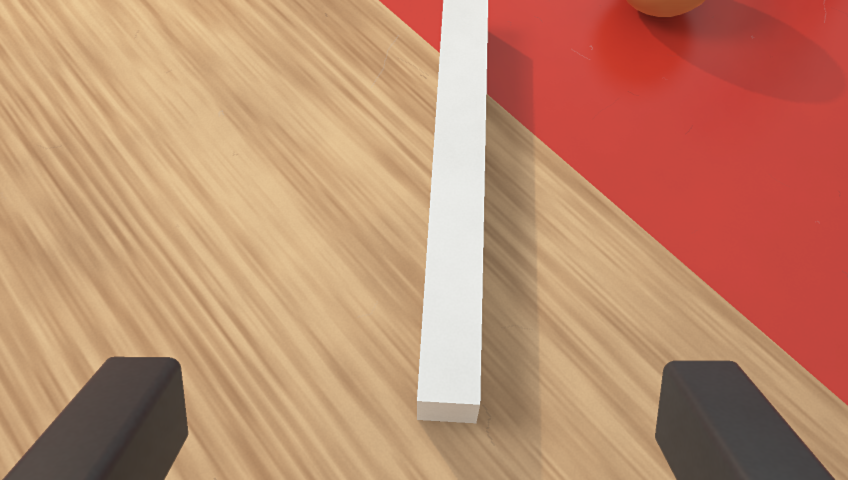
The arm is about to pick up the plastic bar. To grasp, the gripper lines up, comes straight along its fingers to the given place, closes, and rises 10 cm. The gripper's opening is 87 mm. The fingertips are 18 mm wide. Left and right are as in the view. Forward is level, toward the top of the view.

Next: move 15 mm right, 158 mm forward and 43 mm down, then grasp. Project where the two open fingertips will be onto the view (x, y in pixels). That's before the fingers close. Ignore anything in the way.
[340, 0] and [590, 2]

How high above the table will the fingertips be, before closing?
64 mm

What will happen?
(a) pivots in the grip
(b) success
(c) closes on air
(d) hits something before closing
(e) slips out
c
